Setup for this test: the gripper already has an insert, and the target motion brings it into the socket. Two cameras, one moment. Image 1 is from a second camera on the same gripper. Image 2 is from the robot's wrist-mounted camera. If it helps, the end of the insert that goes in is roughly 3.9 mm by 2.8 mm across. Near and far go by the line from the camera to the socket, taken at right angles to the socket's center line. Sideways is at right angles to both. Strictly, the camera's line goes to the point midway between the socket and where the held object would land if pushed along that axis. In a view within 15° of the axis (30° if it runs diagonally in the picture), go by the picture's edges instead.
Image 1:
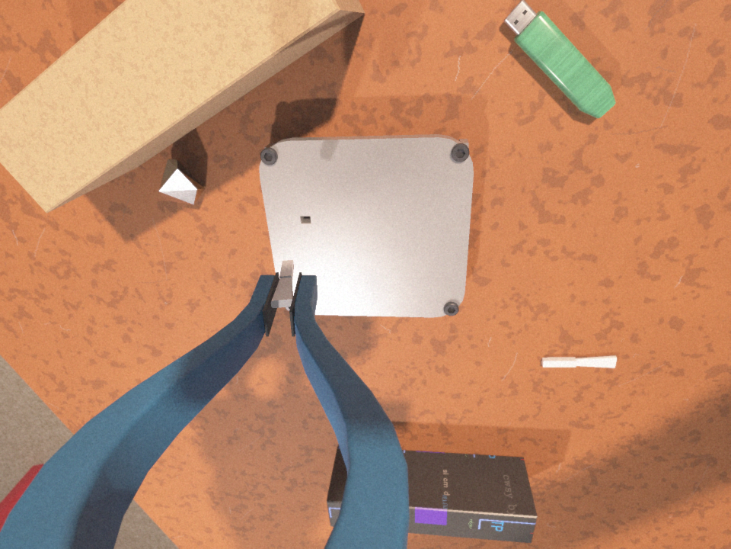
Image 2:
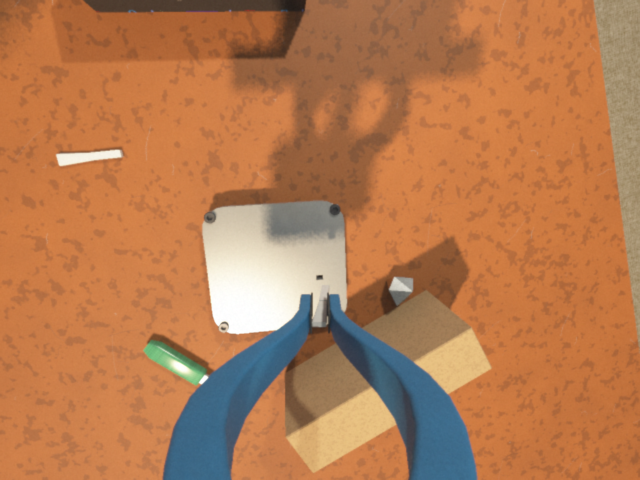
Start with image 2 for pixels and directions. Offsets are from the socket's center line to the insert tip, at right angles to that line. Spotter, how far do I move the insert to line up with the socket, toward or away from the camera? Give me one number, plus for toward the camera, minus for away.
-4.5 mm
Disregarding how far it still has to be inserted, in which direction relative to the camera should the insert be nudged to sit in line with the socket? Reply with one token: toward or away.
away
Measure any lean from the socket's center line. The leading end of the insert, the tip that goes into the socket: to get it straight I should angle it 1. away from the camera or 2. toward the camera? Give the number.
1
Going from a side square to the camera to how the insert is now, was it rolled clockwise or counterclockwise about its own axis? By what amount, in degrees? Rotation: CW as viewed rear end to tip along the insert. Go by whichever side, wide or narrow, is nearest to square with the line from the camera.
Unclear from this view: somewhere between 6° counterclockwise and 47° counterclockwise. I'd look again from closer, or from another side.
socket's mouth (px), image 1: [305, 219]
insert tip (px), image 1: [288, 263]
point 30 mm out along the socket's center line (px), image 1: [286, 252]
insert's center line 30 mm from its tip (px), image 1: [283, 298]
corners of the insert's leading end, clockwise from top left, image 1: [282, 260], [293, 259], [294, 266], [283, 267]
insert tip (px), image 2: [325, 287]
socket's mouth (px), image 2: [319, 277]
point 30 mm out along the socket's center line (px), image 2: [326, 295]
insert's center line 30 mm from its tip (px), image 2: [319, 320]
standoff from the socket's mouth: 29.6 mm
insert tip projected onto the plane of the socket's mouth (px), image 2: [319, 270]
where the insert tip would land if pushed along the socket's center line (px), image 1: [306, 230]
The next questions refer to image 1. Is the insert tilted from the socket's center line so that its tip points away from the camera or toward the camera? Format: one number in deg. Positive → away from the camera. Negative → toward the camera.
13
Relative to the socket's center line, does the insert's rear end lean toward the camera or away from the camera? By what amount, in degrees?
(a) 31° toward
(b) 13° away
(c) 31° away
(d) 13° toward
d
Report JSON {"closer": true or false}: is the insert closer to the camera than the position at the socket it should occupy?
{"closer": false}
